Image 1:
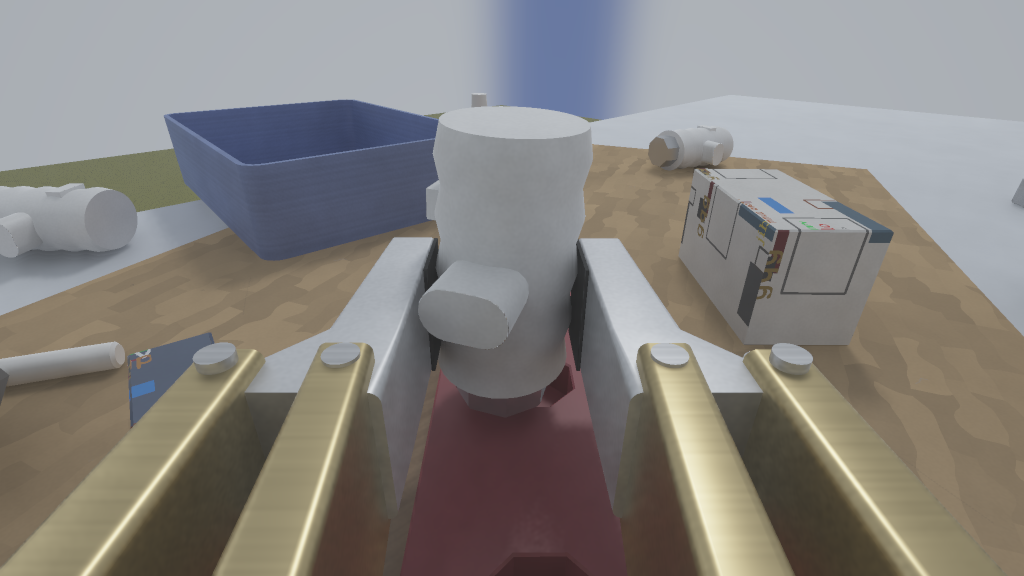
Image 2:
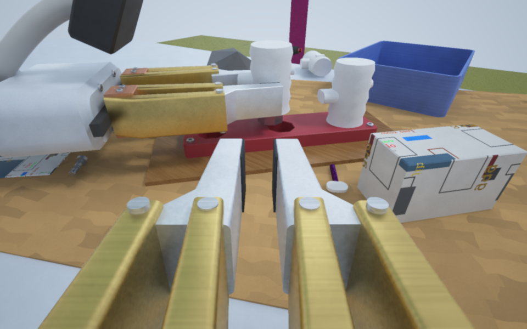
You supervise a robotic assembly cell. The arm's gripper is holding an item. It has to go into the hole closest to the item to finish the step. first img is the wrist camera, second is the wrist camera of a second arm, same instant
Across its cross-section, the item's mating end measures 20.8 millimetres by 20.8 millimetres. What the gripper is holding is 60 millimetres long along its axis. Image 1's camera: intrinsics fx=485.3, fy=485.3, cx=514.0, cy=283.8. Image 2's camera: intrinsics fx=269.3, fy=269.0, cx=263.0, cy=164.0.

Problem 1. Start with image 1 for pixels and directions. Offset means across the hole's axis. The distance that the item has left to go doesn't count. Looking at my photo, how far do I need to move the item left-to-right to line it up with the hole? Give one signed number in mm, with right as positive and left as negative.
+7 mm
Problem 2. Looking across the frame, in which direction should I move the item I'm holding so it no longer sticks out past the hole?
To the right.
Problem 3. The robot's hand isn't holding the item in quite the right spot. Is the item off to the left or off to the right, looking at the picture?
It's off to the left.
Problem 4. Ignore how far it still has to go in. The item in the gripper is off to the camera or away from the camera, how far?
To the camera, 8 mm.
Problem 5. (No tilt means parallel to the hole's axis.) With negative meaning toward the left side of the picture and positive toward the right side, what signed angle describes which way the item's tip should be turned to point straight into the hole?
+3°
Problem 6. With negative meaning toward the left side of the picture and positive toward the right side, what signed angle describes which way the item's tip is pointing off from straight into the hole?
-3°
